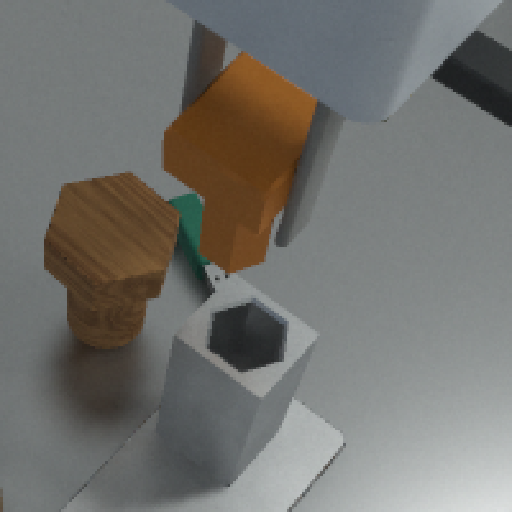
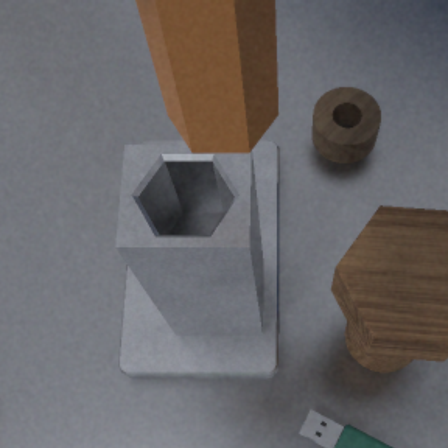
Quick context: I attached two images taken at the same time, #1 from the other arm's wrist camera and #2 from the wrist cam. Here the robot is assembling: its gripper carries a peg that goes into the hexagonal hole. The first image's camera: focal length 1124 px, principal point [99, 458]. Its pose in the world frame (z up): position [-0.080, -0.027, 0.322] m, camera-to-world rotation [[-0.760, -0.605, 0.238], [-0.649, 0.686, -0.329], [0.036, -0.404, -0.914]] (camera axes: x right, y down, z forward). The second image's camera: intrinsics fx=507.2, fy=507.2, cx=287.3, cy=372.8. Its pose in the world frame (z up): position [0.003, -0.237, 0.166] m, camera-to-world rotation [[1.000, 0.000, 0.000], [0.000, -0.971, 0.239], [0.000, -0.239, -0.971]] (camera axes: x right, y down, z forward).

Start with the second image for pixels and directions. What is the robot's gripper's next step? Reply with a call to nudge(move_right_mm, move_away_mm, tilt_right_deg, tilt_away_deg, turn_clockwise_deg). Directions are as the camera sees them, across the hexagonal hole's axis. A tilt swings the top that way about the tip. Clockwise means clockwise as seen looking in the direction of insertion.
nudge(-10.7, 6.1, -1, -6, 0)
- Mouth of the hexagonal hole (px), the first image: [247, 334]
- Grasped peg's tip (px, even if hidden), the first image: [233, 241]
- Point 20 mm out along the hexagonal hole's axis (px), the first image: [259, 293]
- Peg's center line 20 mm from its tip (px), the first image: [241, 197]
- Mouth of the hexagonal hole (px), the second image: [185, 194]
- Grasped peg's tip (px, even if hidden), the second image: [223, 117]
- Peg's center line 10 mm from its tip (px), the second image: [215, 62]
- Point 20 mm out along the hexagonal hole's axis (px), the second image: [163, 131]
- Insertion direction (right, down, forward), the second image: [0.00, 0.24, 0.97]
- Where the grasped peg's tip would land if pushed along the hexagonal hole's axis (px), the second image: [238, 207]
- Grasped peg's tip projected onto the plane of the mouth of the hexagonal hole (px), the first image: [219, 300]

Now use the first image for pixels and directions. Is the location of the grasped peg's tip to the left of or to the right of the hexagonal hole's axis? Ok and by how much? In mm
Left, 10 mm

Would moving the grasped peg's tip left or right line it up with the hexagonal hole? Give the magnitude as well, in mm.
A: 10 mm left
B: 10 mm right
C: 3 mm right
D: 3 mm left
B

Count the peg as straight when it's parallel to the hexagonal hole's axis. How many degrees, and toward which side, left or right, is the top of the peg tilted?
2 degrees, left

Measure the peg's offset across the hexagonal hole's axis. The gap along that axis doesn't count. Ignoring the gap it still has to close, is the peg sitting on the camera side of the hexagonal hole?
No

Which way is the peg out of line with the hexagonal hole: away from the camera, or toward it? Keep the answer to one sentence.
It is out of line away from the camera.
